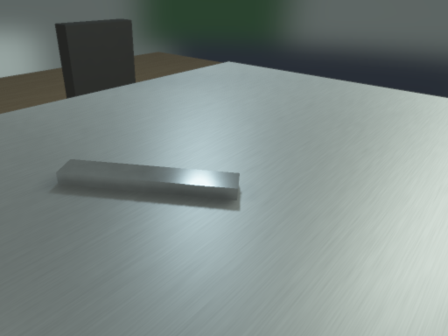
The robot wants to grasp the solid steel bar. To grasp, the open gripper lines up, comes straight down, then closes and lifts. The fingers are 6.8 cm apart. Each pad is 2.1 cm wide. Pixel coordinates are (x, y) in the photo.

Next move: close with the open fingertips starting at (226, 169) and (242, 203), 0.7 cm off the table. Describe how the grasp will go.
It swings in the fingers, since they grip too far from its center of mass.
